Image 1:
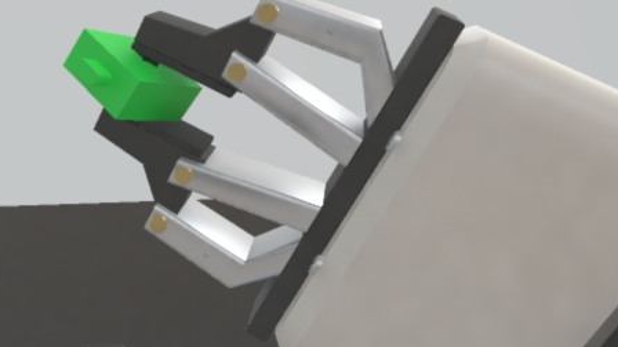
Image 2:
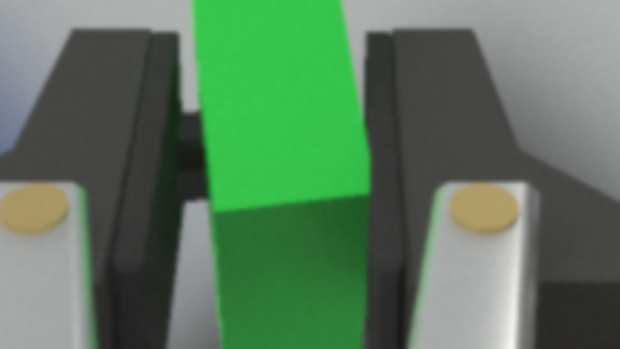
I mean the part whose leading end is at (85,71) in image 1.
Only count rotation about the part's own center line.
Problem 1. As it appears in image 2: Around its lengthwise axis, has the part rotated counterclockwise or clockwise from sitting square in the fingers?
counterclockwise
